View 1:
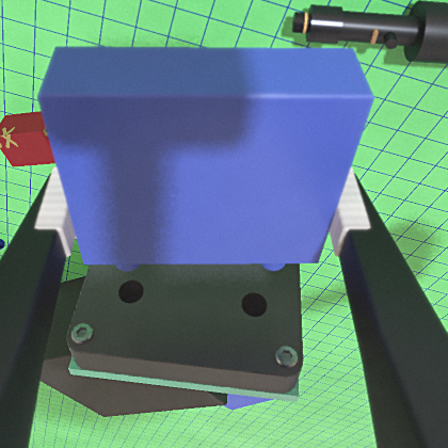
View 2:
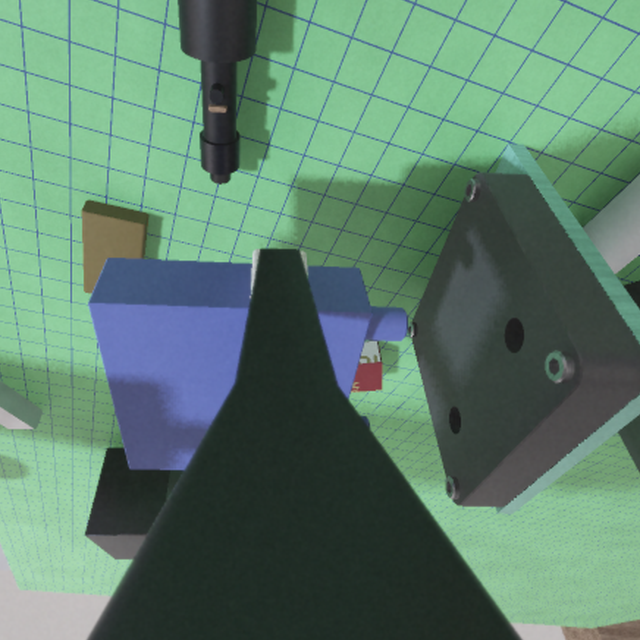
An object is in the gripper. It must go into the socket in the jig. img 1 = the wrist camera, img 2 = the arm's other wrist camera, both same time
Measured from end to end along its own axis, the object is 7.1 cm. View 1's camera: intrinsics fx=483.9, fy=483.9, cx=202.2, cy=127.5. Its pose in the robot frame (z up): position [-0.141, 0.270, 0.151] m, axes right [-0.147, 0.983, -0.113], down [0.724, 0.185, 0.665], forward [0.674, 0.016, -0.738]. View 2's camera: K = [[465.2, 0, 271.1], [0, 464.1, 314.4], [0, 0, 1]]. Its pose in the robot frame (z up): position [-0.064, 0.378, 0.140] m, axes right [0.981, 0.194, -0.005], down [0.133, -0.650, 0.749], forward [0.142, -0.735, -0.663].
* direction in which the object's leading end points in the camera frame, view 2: [1.00, 0.03, 0.06]
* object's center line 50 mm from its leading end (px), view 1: (204, 142)
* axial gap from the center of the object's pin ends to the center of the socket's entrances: 29.4 mm

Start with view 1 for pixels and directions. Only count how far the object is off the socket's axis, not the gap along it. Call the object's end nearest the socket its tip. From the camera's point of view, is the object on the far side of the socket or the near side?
The near side
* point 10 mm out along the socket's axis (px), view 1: (191, 282)
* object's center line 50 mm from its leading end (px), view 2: (198, 378)
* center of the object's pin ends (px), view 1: (200, 259)

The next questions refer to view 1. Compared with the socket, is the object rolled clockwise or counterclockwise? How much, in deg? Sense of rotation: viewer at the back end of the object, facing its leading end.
counterclockwise, 7 degrees

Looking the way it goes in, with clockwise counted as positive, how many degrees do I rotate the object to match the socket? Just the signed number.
+7
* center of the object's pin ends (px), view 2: (383, 382)
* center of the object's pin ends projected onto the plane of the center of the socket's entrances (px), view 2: (489, 386)
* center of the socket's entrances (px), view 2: (480, 382)
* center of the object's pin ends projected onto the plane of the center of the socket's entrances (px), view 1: (200, 308)

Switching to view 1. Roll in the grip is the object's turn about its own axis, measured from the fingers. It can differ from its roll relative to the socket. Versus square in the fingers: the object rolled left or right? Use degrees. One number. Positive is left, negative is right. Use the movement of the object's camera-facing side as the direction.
-1

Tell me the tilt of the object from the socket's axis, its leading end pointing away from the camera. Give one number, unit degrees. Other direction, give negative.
1
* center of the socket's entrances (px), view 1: (192, 297)
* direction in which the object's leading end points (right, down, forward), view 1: [-0.02, 0.73, 0.69]
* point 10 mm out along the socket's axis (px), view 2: (446, 381)

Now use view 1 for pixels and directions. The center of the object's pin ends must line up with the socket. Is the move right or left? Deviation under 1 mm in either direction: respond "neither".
left
